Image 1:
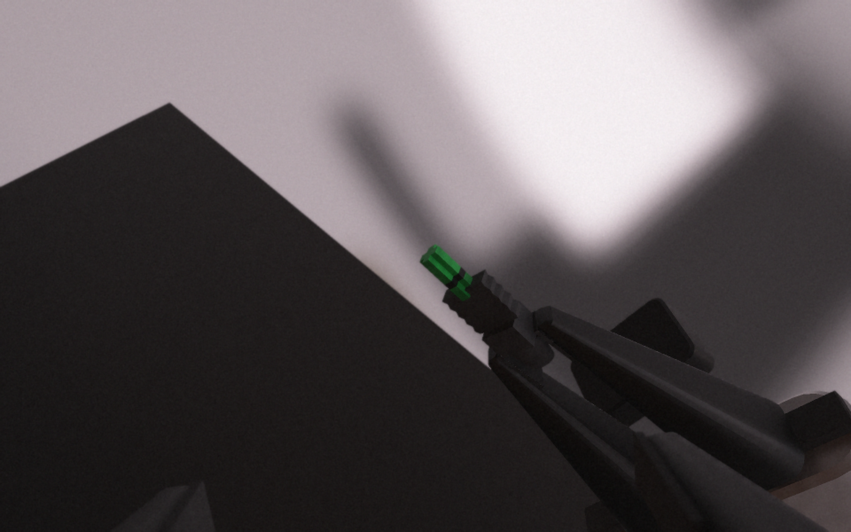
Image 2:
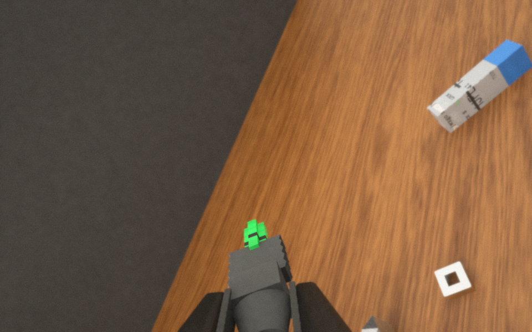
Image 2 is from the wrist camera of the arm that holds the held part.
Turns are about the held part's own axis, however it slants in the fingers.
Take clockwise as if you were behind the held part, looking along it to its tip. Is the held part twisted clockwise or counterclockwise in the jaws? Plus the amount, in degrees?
13.4 deg counterclockwise
